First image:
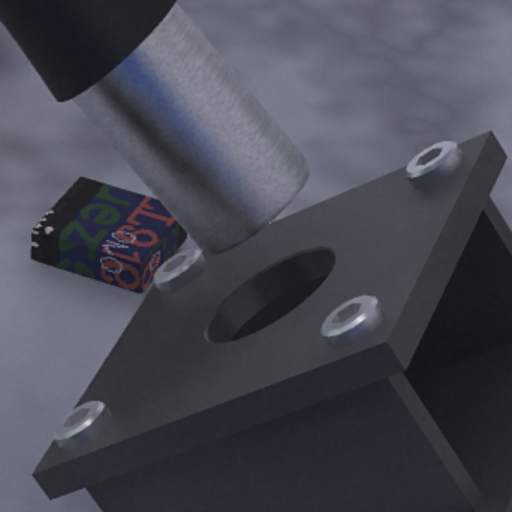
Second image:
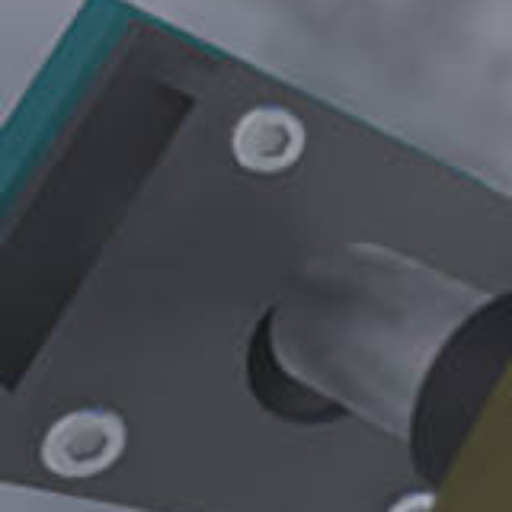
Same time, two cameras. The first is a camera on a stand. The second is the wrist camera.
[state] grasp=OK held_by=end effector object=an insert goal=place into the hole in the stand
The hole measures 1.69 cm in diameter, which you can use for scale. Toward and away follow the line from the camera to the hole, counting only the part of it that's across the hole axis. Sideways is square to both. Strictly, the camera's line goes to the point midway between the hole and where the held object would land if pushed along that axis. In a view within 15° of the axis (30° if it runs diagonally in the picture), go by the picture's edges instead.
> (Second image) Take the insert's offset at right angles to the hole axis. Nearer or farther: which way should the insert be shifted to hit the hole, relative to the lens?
Farther
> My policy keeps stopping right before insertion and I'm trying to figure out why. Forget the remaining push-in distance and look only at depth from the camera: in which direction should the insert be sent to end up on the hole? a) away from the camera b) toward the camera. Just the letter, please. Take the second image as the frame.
a
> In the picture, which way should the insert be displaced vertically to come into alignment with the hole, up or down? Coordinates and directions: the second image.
Down
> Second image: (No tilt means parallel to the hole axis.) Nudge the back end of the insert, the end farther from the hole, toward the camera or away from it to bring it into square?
Toward the camera
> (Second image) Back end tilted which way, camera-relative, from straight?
Away from the camera.
